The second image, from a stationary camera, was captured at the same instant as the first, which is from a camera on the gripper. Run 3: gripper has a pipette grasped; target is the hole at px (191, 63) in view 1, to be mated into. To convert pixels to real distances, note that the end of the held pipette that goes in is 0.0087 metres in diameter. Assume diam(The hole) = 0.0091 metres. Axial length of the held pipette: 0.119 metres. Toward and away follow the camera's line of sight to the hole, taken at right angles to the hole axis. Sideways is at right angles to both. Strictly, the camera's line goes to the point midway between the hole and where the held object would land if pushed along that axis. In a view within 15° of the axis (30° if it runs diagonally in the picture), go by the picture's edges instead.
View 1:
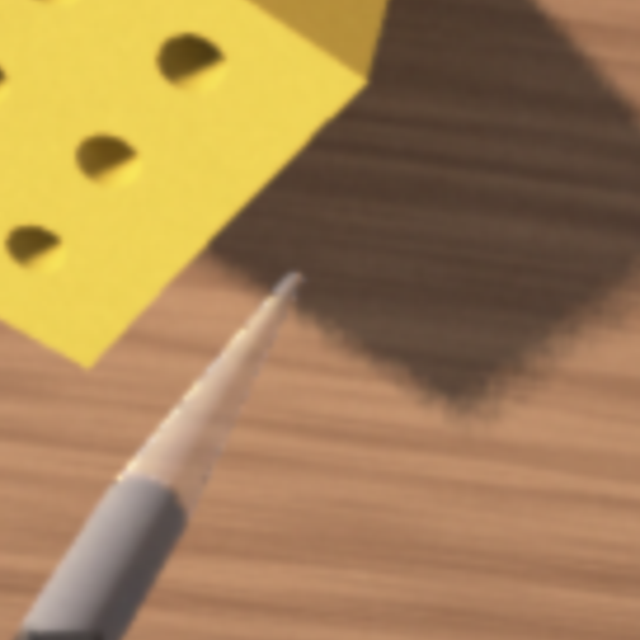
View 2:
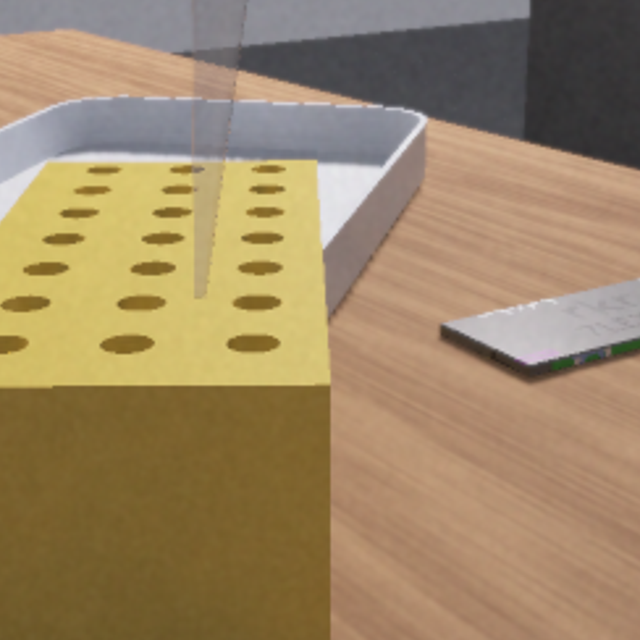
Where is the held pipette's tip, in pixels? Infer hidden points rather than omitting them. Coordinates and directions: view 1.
(296, 278)
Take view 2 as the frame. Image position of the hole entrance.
(253, 343)
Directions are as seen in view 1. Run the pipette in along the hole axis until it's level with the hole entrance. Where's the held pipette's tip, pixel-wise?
(317, 194)
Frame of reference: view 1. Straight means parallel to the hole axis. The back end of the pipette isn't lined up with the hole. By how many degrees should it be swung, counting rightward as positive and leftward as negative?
+11.8°
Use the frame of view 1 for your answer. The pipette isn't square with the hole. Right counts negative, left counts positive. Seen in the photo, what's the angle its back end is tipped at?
11.8°
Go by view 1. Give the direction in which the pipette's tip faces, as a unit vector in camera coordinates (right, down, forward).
[0.20, -0.66, 0.73]
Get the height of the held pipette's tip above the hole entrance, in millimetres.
16
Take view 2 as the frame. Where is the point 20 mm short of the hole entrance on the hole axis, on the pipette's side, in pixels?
(251, 227)
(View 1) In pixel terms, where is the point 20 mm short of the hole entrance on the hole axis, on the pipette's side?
(153, 161)
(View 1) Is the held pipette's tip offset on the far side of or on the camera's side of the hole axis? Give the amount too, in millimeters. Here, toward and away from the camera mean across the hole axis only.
15 mm to the far side
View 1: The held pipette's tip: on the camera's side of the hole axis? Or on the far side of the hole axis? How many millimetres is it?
15 mm to the far side
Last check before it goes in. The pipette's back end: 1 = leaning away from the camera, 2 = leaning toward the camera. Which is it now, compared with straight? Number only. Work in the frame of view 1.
2
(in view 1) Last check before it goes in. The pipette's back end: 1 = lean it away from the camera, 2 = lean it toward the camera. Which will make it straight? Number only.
1
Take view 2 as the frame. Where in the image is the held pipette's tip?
(199, 297)
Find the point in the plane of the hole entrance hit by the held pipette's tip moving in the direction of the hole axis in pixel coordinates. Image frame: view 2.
(202, 401)
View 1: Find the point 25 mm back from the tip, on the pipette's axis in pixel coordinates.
(225, 385)
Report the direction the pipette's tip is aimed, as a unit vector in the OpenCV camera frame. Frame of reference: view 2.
[-0.07, 1.00, 0.06]
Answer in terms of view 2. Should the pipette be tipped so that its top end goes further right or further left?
left
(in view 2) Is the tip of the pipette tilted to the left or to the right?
The tip is tilted to the left.
